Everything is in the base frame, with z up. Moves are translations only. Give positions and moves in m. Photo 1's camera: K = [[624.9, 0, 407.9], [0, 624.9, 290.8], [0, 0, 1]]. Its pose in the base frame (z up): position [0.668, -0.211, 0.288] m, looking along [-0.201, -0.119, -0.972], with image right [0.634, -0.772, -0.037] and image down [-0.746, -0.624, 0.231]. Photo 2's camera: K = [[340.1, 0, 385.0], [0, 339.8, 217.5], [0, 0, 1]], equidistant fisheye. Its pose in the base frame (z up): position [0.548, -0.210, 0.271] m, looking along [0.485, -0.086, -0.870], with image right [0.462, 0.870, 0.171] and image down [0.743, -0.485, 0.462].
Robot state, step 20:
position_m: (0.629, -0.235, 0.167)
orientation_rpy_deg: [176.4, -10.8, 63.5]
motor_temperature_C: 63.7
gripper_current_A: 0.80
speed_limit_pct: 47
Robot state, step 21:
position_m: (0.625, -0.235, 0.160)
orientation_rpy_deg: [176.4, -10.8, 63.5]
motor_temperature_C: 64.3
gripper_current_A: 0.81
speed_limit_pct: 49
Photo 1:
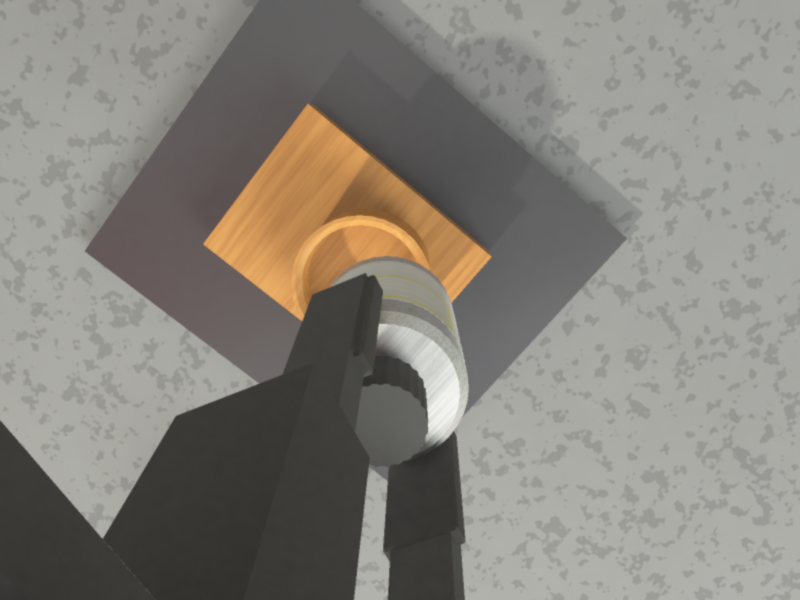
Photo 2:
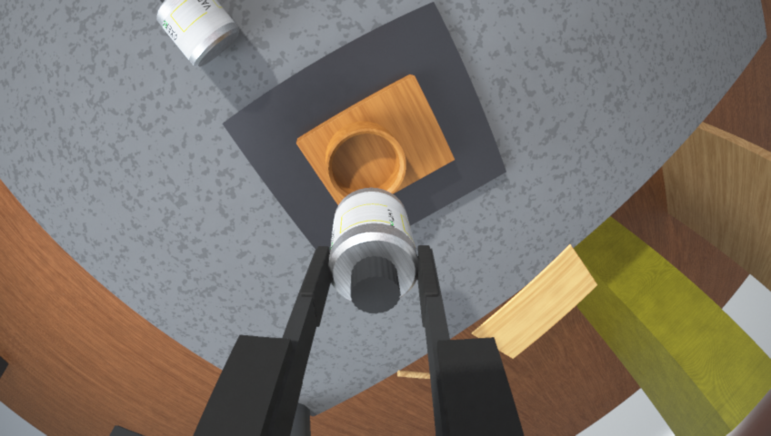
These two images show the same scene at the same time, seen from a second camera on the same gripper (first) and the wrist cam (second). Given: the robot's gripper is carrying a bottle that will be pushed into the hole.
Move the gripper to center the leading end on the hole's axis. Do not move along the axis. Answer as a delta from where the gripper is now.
(-0.008, 0.008, 0.000)
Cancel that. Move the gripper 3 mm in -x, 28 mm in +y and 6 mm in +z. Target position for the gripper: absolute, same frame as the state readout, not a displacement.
(0.622, -0.207, 0.166)
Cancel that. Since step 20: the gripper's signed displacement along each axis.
(-0.004, 0.000, -0.007)
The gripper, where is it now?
(0.625, -0.235, 0.160)
